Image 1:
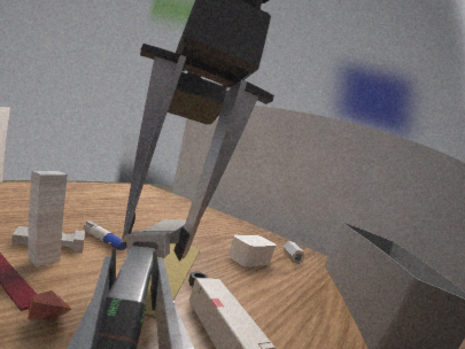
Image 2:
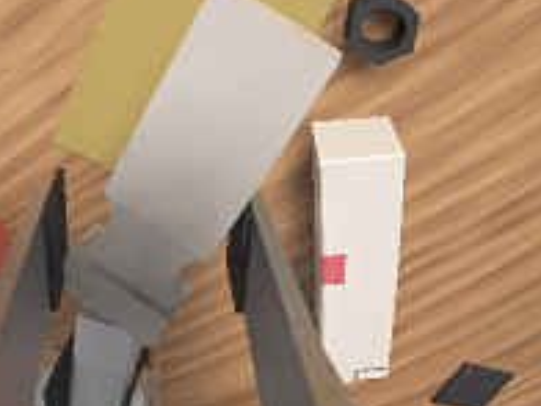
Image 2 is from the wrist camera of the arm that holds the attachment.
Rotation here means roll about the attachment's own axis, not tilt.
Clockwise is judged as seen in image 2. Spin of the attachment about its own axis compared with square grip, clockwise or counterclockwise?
clockwise
